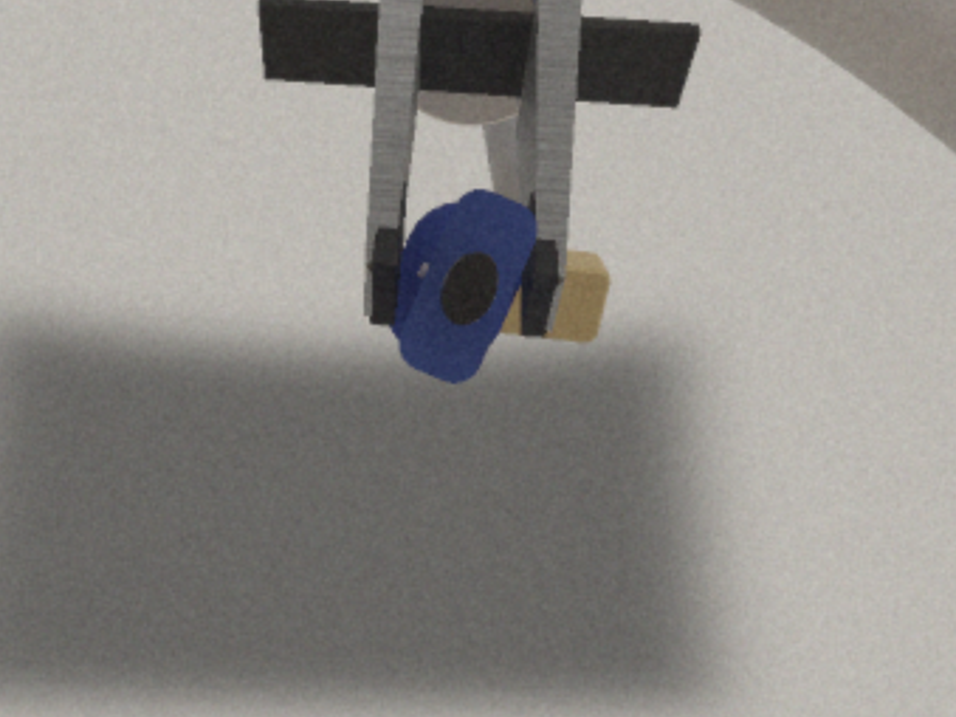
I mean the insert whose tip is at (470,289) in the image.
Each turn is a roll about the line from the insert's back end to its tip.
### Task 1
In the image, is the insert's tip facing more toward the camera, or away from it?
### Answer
toward
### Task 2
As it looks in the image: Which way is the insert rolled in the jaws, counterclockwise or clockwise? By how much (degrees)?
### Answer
clockwise, 18°
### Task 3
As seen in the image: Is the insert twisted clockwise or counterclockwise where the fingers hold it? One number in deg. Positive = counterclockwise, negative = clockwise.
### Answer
-18
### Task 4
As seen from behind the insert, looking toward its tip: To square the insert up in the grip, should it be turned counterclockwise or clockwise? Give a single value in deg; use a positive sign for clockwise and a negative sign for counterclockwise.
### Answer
18
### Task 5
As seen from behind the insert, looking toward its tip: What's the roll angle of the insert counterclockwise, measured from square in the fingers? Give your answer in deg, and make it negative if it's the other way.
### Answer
18
